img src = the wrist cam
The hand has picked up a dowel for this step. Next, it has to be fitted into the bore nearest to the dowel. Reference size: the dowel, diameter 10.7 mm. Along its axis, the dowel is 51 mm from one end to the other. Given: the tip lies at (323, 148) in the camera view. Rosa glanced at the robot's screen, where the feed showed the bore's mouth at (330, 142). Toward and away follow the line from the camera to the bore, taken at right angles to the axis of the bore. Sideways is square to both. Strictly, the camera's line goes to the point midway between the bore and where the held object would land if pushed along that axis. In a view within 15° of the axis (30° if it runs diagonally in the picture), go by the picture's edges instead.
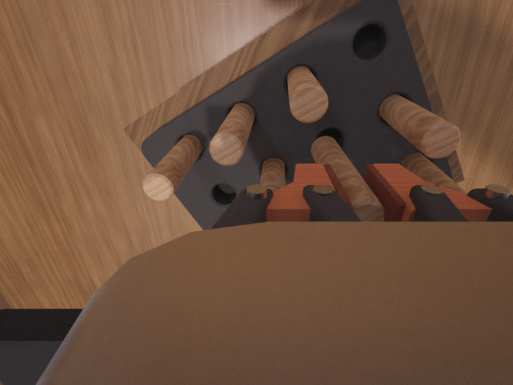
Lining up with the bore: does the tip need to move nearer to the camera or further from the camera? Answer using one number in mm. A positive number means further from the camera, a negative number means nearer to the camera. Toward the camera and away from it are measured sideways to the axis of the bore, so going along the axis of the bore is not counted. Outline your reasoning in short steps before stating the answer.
Tip at (323, 148), bore at (330, 142)
Gap along the axis ≈ 9.3 mm
Pushed straight in, it lands at (321, 140)
Its miss has a component of 4.9 px nearer to the camera
Scale that way ≈ 2.16 px/mm
Offset = 4.9 / 2.16 = 2.3 mm
=> 2.3
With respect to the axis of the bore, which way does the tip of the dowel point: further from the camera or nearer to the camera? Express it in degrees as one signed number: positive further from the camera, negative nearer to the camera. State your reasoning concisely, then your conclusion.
If it were straight, the dowel would be seen about 22° from end-on
It's seen about 24° from end-on
Its back end leans 24 - 22 = 2° further from the camera, so its tip points nearer to the camera
=> -2
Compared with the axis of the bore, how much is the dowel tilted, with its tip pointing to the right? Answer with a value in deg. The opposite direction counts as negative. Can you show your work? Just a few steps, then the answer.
Tip at (323, 148)
50 mm back along its center line: (363, 217)
If it were straight, that would be at (348, 216)
The difference has a component of 14.2 px to the right
At about 4.08 px/mm, that's 14.2 / 4.08 = 3.5 mm
Its back end leans asin(3.5 / 50) = 4° that way, so its tip points to the left
=> -4
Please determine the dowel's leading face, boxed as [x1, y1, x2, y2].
[312, 137, 335, 158]
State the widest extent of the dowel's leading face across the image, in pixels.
23 px
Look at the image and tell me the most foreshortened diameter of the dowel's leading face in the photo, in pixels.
20 px
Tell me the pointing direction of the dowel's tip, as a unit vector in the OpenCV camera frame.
[0.00, -0.49, 0.87]
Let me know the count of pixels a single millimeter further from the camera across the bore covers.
2.2
